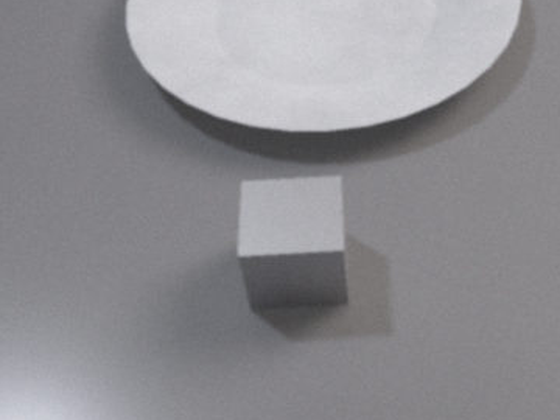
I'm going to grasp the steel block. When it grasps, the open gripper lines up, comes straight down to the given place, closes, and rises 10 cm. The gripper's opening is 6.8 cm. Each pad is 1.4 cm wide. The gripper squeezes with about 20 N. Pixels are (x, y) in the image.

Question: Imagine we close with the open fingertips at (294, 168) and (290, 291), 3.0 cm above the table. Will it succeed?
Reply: Yes
